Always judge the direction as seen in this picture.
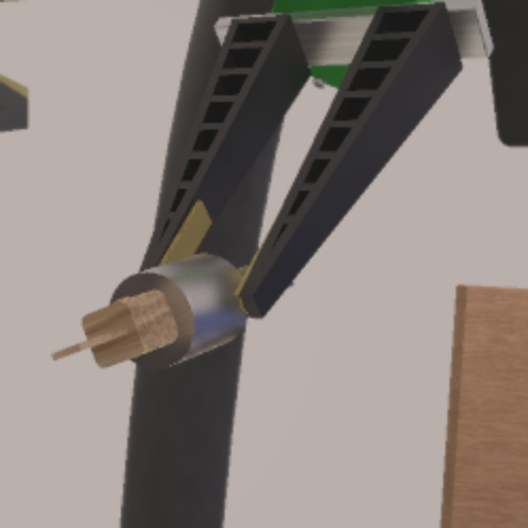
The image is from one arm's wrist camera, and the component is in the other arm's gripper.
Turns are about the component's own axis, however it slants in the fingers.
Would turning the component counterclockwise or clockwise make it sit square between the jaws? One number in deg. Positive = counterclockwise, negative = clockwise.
-22
